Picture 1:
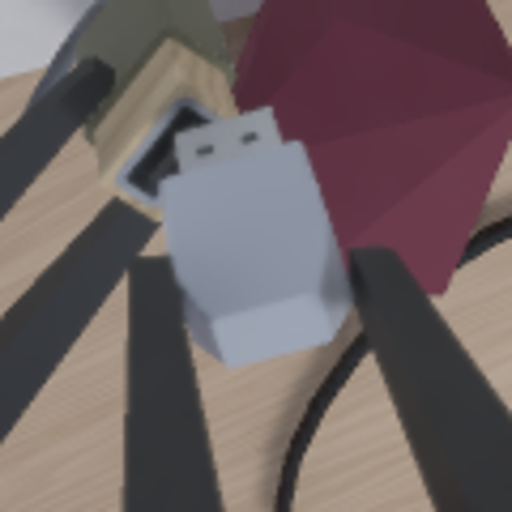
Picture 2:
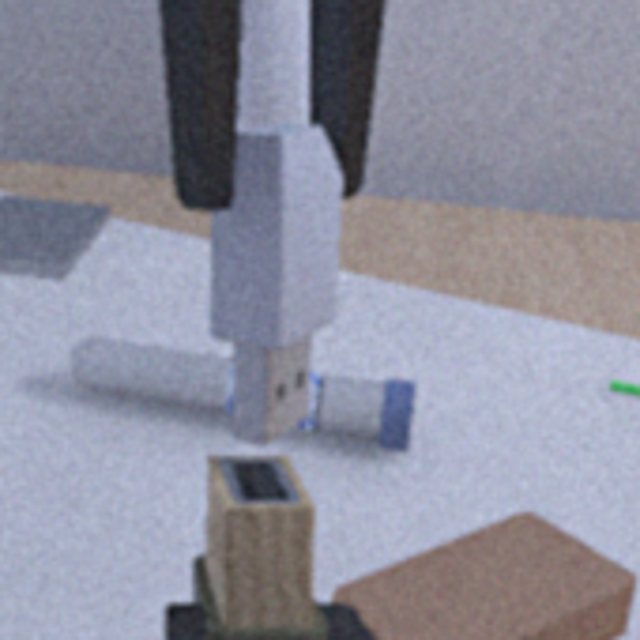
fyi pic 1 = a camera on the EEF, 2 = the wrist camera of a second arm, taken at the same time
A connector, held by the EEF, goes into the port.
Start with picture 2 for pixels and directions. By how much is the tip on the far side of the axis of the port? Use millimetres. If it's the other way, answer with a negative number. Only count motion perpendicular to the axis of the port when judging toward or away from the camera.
7.5
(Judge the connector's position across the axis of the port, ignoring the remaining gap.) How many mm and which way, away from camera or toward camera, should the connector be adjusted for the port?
7.5 mm toward the camera.
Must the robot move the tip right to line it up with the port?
No
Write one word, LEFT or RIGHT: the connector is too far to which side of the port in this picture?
RIGHT
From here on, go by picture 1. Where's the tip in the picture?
[226, 135]
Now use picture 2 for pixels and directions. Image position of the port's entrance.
[258, 480]
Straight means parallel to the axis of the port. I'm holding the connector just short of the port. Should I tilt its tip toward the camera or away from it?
Toward the camera.
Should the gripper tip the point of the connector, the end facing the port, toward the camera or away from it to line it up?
Toward the camera
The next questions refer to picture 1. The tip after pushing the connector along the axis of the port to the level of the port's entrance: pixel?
[222, 120]
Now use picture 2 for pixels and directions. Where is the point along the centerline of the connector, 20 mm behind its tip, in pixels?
[276, 262]
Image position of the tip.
[271, 428]
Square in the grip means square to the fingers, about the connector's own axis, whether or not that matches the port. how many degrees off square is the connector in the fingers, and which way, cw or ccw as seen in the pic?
17° ccw
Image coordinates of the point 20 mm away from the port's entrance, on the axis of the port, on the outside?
[261, 305]
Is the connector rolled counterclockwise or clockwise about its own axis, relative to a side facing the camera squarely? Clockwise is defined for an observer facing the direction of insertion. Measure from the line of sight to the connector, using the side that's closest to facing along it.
Clockwise
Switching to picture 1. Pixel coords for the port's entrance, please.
[170, 152]
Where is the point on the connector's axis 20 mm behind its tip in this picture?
[249, 234]
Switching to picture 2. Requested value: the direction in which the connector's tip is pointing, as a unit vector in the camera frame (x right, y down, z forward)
[0.00, 0.98, 0.18]
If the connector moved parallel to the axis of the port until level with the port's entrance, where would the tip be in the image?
[270, 458]
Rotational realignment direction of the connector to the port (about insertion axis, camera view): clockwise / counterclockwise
counterclockwise
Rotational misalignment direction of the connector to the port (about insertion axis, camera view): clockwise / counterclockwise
clockwise
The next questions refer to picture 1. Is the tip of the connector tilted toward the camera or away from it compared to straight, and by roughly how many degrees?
Toward the camera, 2°
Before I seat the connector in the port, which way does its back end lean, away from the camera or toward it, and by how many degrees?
Away from the camera, by 2 degrees.
